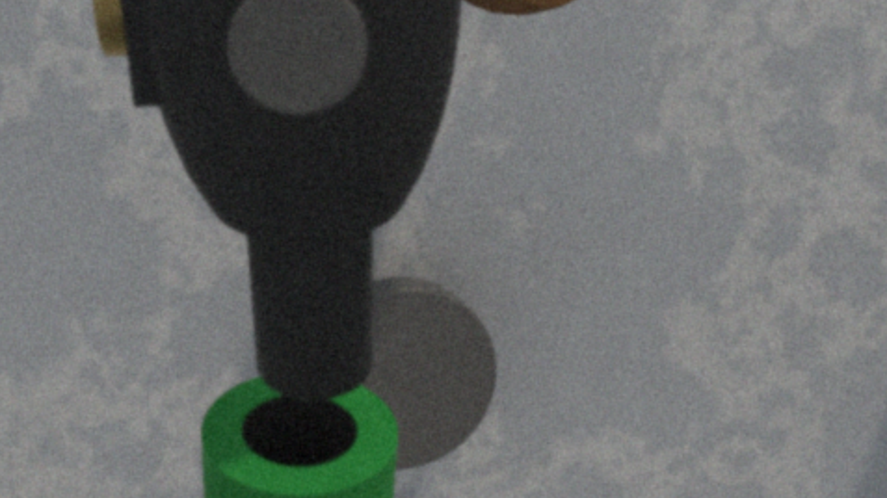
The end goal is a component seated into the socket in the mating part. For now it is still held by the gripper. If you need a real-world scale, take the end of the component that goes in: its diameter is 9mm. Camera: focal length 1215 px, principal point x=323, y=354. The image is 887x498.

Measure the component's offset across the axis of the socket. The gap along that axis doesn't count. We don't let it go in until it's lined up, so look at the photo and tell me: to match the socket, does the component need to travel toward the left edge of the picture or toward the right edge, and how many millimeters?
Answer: Toward the left edge, 1.1 mm

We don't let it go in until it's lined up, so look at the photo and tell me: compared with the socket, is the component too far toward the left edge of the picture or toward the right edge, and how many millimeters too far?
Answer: Toward the right edge, 1.1 mm

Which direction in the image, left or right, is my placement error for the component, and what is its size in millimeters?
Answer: Right, 1.1 mm

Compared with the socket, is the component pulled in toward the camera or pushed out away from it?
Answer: Pushed out

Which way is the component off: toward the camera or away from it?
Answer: Away from the camera, 0.9 mm.

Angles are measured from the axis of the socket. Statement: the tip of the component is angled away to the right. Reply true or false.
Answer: true

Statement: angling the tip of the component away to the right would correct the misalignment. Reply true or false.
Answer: false
